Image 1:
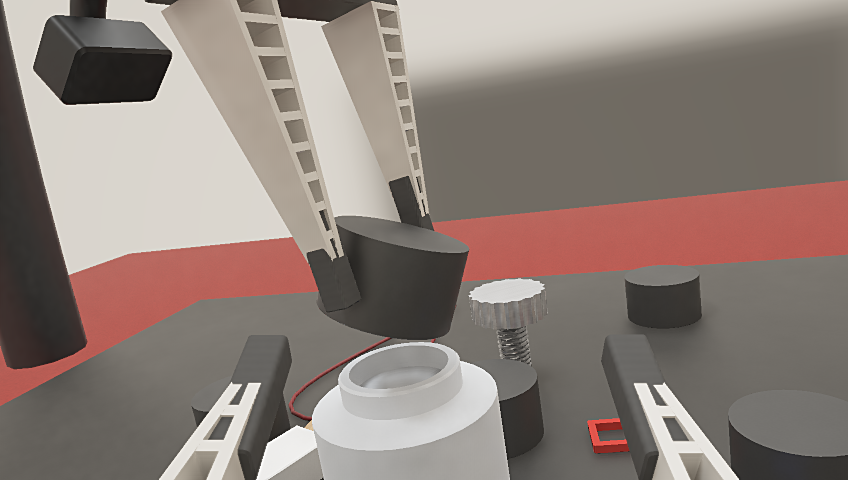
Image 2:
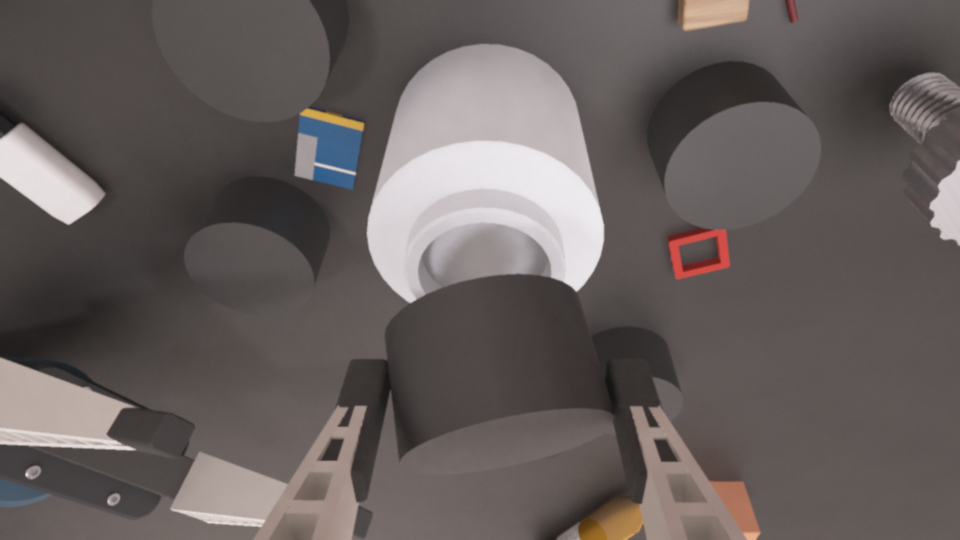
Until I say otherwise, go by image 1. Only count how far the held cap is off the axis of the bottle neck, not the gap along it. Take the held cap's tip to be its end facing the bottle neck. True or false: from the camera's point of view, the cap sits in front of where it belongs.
False
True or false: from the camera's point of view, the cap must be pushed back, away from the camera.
False
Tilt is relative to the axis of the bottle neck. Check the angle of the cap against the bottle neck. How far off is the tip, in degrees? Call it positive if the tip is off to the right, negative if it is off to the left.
-22°
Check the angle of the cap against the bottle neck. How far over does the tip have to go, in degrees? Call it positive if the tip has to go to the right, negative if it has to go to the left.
+22°
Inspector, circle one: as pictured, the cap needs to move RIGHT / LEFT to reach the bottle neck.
Right
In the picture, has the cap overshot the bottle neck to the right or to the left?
It has overshot to the left.
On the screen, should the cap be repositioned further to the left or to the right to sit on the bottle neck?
It should be repositioned further to the right.
